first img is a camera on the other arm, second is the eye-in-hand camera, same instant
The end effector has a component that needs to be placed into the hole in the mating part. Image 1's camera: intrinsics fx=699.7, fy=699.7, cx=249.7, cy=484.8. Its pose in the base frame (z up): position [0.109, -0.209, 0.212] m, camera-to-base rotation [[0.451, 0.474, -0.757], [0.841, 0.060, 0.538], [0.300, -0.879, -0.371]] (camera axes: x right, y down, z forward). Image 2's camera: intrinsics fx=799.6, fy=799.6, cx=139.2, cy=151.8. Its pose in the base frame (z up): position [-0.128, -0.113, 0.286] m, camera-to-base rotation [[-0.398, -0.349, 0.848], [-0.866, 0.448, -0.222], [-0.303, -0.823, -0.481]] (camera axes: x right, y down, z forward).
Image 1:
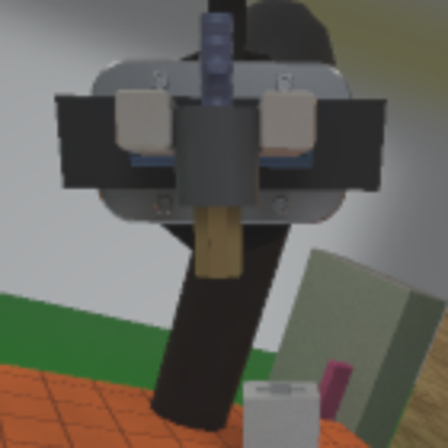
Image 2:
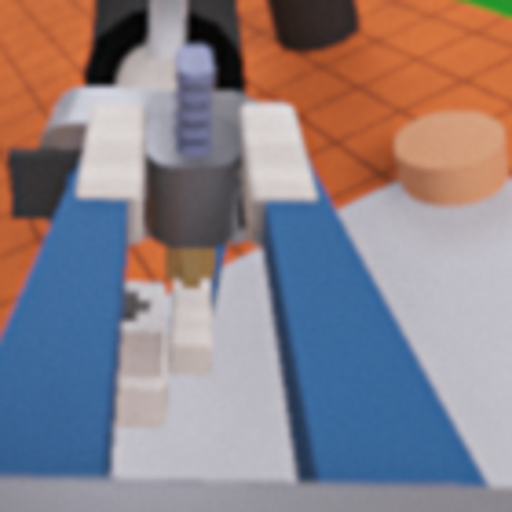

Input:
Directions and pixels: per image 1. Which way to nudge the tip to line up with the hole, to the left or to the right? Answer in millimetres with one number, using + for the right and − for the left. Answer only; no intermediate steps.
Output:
+12

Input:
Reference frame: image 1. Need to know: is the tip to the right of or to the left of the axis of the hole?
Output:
left

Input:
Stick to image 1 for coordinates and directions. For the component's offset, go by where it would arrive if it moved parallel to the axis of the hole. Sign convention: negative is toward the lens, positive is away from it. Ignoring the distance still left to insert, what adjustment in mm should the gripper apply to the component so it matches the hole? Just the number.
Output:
-12

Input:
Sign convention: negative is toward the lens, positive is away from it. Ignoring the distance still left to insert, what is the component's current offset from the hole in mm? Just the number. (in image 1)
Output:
12

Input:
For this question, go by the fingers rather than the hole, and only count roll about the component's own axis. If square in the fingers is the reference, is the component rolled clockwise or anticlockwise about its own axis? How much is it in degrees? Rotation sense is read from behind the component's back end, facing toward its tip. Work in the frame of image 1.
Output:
Unclear from this view: somewhere between 3° clockwise and 26° anticlockwise. A closer look or another angle would help.

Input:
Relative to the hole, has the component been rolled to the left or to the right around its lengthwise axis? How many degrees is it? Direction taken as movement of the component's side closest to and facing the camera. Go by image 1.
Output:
Hard to tell from this view: probably between 20° left and 8° right. I'd look again from closer, or from another side.
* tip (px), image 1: [218, 275]
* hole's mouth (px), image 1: [280, 389]
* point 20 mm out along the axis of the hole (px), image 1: [282, 280]
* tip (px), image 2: [189, 274]
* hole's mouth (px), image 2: [128, 305]
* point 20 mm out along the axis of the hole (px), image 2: [126, 230]
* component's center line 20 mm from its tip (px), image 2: [191, 181]
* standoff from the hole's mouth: 20 mm
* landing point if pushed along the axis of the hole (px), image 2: [186, 351]
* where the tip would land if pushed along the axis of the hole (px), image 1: [219, 376]

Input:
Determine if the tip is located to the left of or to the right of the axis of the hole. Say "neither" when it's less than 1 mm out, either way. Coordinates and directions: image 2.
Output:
right

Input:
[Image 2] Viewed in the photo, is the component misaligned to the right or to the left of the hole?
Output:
Right

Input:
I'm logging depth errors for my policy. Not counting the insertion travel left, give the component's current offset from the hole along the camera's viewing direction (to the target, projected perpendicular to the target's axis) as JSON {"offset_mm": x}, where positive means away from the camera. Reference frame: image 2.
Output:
{"offset_mm": -12}

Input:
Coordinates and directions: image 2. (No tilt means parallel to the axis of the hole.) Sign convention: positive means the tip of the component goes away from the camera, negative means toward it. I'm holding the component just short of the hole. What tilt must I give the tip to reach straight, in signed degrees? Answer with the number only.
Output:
3

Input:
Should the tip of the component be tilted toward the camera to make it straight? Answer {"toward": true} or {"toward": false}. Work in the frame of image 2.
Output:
{"toward": false}
